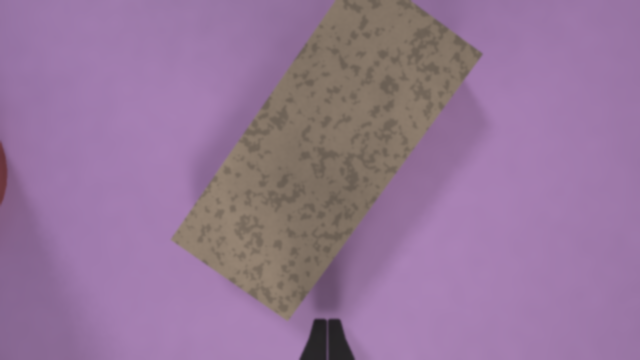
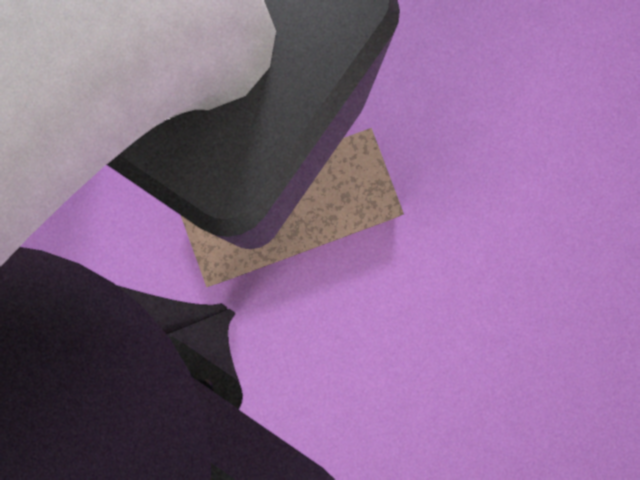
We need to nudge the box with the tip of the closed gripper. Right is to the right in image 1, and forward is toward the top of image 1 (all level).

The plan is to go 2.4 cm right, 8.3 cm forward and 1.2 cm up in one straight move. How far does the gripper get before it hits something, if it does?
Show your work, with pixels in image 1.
Path of the gripper's tip: (327, 327) to (410, 72)
Height above the table: 0.6 cm to 1.8 cm
After 2.5 cm, a finger hits the box at (332, 258).
Answer: About 2.5 cm
